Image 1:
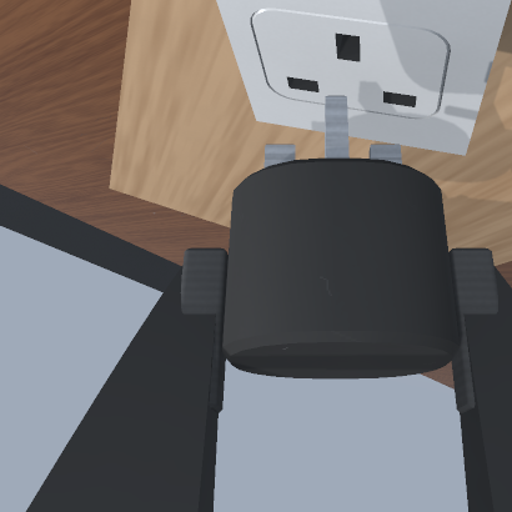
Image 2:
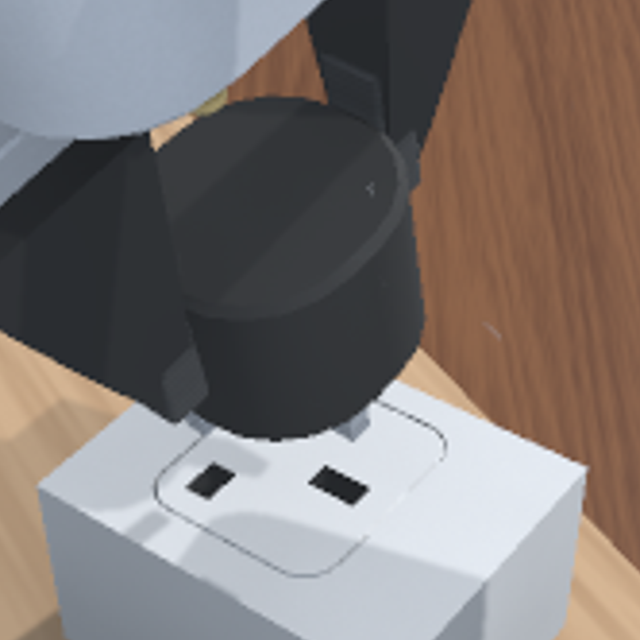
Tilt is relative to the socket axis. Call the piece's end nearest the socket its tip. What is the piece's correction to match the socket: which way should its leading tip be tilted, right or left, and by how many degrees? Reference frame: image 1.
Right, 12.9 degrees
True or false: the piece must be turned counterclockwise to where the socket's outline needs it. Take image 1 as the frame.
True
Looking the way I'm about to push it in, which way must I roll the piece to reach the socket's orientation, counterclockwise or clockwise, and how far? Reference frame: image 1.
Counterclockwise, 4.9°.
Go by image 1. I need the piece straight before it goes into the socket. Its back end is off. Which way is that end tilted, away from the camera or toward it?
Toward the camera.
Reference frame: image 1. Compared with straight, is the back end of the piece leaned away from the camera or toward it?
Toward the camera
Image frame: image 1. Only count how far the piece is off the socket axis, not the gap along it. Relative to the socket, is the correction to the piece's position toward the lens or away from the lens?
Away from the lens
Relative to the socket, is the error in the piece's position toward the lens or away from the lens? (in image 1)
Toward the lens
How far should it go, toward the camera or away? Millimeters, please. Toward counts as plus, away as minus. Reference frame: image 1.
-0.9 mm
